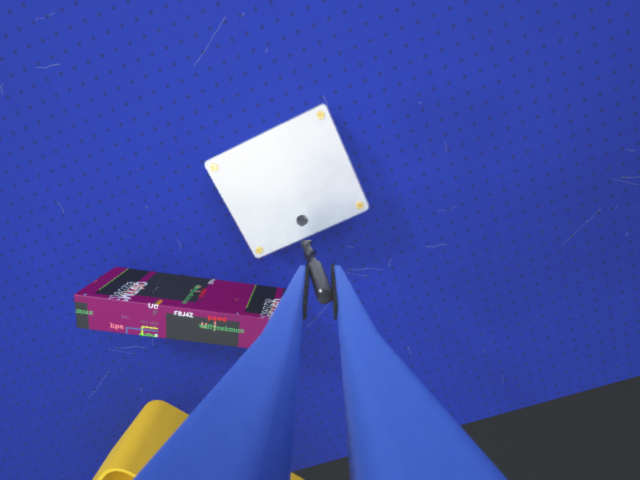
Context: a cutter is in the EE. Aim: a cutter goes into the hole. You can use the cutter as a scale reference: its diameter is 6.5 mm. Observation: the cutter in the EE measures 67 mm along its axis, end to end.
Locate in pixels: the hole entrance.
(302, 220)
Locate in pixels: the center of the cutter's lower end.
(306, 242)
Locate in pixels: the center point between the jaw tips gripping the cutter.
(320, 270)
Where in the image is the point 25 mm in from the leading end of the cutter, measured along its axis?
(311, 257)
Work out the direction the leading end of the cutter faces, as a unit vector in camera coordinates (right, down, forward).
[-0.14, -0.29, 0.95]
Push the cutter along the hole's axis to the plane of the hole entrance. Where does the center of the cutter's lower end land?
(308, 226)
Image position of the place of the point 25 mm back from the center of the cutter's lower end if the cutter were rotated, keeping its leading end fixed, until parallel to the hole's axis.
(304, 258)
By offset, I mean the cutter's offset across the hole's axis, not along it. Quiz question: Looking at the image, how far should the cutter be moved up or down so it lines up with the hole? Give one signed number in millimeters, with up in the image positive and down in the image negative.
+3.5 mm
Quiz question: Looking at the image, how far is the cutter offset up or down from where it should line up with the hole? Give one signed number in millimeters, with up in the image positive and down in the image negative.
-3.5 mm
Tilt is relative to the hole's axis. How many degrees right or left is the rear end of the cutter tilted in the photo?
8.0° right.
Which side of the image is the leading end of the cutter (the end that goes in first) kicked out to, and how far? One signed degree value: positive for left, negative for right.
8.0°
